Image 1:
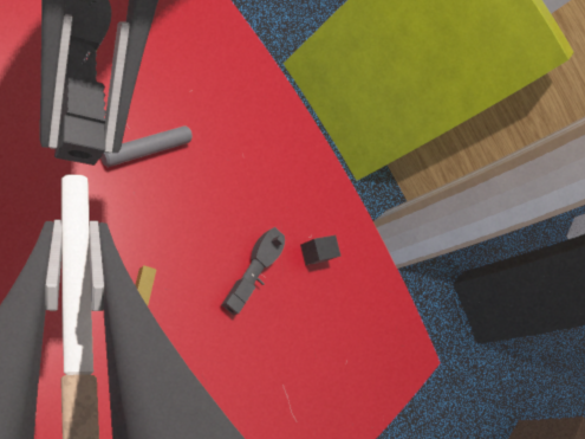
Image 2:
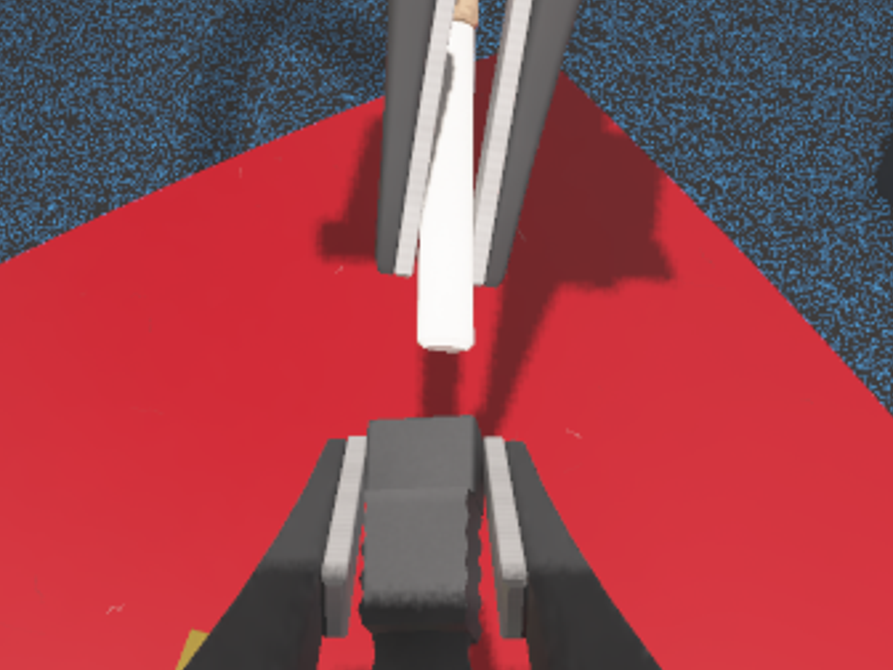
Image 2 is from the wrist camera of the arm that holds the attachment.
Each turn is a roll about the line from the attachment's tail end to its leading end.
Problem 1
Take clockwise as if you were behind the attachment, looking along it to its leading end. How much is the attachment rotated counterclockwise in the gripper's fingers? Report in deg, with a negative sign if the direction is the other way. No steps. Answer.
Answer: 11
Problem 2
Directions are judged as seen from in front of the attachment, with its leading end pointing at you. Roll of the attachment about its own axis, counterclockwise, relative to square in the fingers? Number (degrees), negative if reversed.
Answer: -11
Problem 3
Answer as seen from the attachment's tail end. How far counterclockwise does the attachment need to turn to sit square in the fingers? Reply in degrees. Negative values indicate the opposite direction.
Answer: -11
